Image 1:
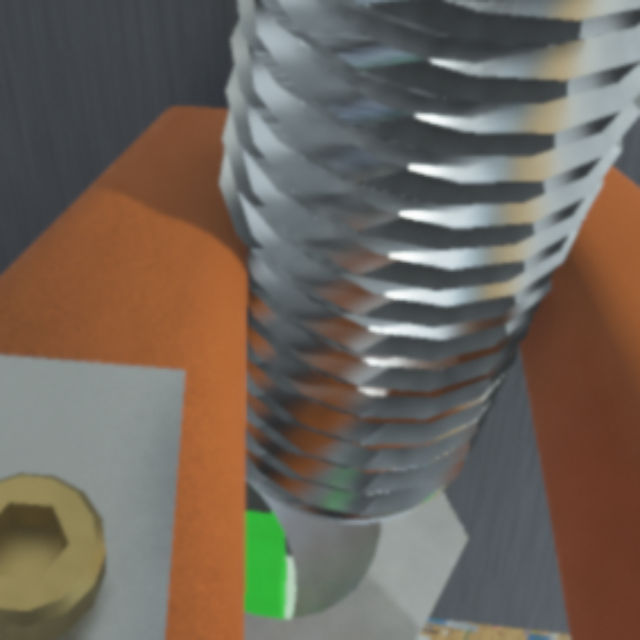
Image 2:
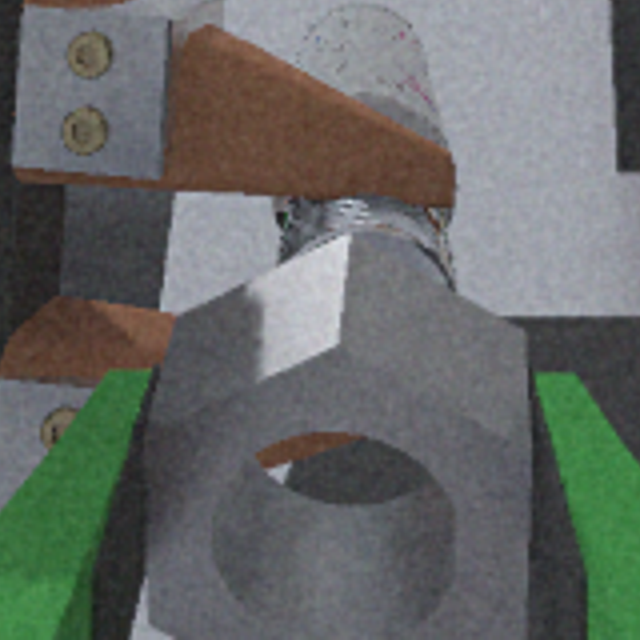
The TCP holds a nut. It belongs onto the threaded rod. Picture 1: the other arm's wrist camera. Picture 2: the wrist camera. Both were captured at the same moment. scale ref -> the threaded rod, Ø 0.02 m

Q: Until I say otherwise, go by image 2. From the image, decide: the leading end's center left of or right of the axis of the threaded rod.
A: Left

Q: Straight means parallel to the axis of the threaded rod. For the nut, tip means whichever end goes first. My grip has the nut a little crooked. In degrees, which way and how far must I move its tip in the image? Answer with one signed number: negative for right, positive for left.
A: 3.4°

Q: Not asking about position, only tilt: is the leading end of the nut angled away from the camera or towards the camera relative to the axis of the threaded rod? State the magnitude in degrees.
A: 17.5° towards

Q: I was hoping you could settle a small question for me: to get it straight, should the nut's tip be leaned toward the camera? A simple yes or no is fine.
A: No

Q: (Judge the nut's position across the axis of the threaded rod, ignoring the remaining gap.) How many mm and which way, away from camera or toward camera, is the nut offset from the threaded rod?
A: 4.4 mm away from the camera.

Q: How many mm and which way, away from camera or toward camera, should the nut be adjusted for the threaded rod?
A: 4.4 mm toward the camera.

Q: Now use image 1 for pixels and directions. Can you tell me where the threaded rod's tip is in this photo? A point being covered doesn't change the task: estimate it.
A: (338, 394)

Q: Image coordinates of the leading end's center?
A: (261, 479)

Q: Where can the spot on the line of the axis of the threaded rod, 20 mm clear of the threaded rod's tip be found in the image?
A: (306, 510)

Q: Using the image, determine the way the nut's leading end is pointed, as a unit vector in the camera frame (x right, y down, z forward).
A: [0.34, -0.67, -0.66]

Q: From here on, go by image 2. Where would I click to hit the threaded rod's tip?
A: (365, 323)

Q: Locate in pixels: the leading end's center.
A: (348, 409)

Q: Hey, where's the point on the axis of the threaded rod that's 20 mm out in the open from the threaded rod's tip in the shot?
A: (367, 391)

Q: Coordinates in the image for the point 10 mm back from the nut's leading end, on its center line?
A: (341, 483)

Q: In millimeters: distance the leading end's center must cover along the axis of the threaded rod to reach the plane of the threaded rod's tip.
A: 11.6 mm

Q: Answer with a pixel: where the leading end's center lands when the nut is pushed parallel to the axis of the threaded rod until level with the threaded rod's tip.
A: (349, 368)

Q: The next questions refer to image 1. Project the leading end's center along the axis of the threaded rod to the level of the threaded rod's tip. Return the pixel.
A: (275, 407)
